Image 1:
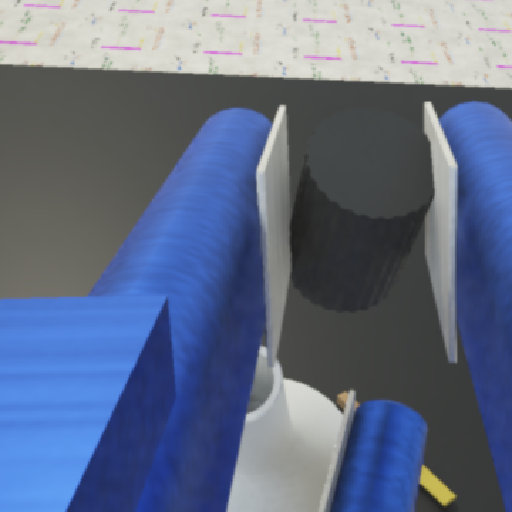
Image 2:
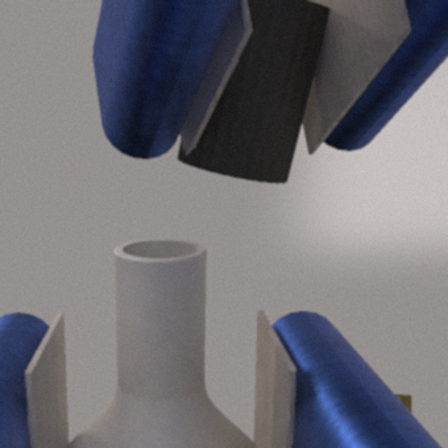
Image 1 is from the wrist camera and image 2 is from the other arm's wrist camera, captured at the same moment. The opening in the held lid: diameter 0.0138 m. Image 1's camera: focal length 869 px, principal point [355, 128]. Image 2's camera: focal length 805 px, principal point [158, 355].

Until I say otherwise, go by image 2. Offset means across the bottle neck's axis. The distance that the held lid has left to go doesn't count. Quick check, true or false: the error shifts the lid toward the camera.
False

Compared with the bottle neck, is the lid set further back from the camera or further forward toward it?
Further back

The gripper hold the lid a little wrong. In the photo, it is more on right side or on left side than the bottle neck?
Right side

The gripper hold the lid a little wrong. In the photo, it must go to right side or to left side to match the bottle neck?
Left side

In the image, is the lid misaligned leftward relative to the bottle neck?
No

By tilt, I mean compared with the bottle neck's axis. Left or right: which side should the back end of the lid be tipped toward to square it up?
Left
